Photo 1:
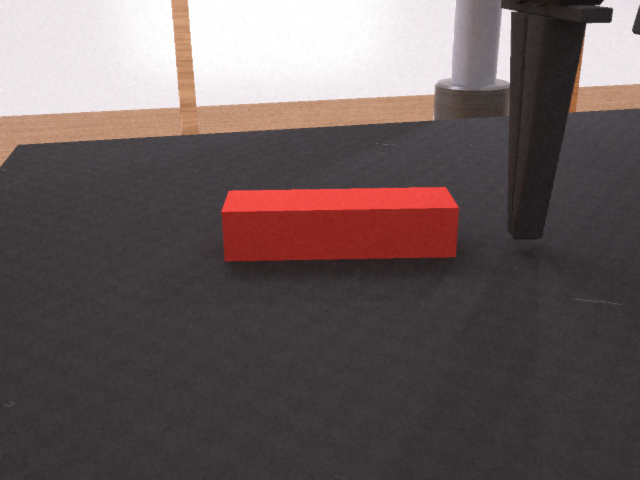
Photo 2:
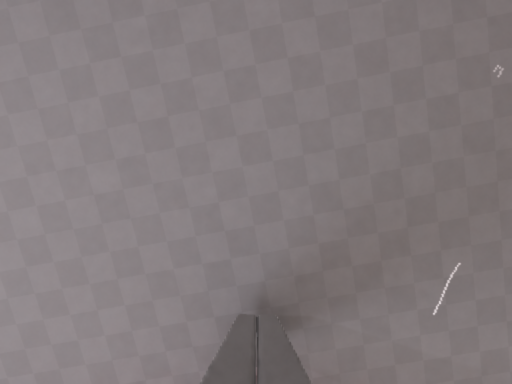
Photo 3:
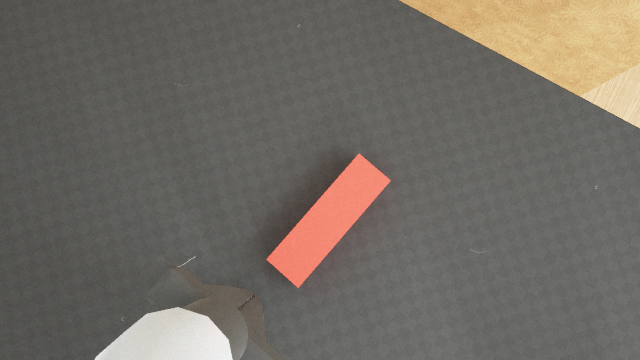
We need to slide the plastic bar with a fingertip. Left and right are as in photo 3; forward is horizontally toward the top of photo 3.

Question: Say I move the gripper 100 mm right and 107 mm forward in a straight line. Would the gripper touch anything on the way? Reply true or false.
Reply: true
